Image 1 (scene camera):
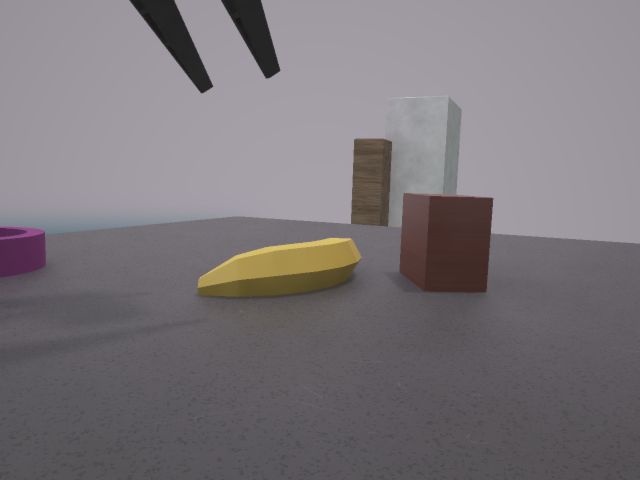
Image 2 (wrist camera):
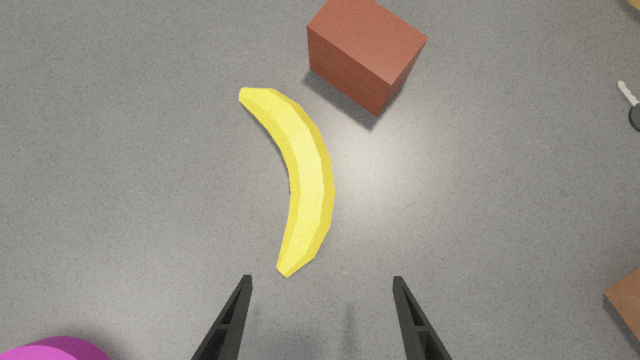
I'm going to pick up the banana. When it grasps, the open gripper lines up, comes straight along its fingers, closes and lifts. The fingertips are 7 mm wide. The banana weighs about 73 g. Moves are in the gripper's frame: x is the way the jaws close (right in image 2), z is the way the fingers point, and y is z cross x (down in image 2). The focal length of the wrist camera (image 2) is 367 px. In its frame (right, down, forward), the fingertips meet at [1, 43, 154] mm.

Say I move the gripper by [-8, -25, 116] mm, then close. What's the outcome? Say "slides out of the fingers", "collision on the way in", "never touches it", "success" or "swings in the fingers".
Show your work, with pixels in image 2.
Open fingertips: [268, 136] and [355, 136]
Their height above the table: 34 mm
Way in: clear.
Between the pads: nothing. They close 6 mm short of it.
Answer: never touches it

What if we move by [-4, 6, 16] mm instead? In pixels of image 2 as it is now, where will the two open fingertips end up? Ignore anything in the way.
[250, 268] and [377, 269]

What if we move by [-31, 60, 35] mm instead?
[217, 321] and [319, 322]

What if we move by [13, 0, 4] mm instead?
[284, 275] and [421, 276]

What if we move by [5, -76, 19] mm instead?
[259, 88] and [416, 89]

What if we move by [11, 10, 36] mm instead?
[286, 248] and [400, 249]

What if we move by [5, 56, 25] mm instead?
[277, 330] and [385, 331]

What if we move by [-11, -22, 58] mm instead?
[248, 176] and [357, 176]

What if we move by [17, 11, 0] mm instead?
[294, 301] and [431, 302]
